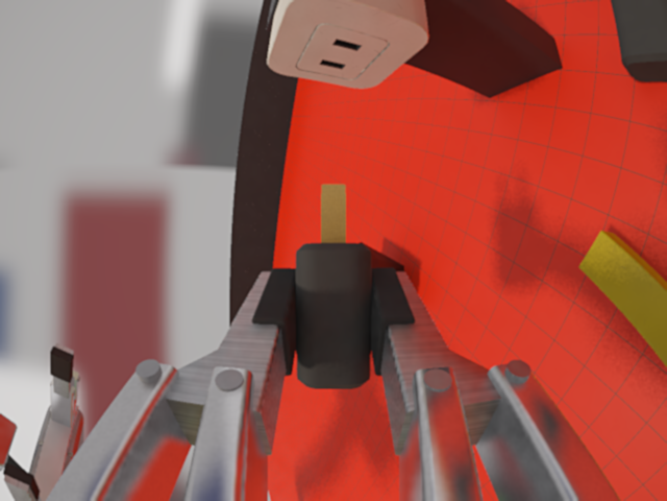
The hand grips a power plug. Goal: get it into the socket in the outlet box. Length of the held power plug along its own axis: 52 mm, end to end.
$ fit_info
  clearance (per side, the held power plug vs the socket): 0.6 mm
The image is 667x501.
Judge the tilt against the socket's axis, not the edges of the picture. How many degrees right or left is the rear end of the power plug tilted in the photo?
2.3° right.
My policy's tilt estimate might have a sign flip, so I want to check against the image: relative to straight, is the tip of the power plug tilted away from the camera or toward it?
The tip is tilted away from the camera.
